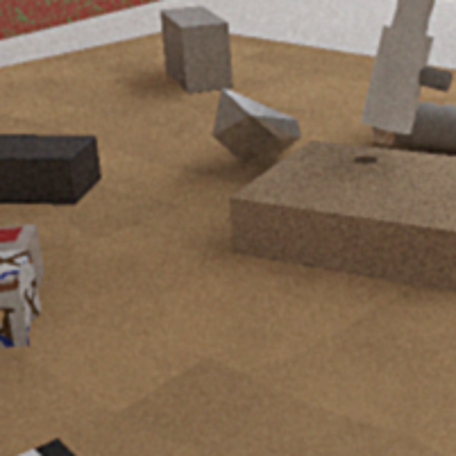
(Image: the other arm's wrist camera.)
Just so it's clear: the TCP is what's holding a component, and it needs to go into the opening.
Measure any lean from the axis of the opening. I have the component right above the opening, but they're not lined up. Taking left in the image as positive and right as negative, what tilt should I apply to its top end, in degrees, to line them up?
14°

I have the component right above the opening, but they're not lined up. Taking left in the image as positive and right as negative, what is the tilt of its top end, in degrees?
-14°

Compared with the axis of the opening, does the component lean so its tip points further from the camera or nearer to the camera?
Nearer

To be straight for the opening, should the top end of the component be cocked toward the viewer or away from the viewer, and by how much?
Toward the viewer, 10°
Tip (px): (381, 141)
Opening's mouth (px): (365, 159)
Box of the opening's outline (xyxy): [353, 155, 377, 163]
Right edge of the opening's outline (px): (377, 159)
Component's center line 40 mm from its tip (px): (411, 18)
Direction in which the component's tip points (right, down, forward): [-0.23, 0.95, 0.20]
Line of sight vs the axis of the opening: 70 degrees
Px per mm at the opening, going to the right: 3.1
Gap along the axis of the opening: 6.6 mm
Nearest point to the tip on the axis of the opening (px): (365, 140)
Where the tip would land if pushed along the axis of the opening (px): (382, 161)
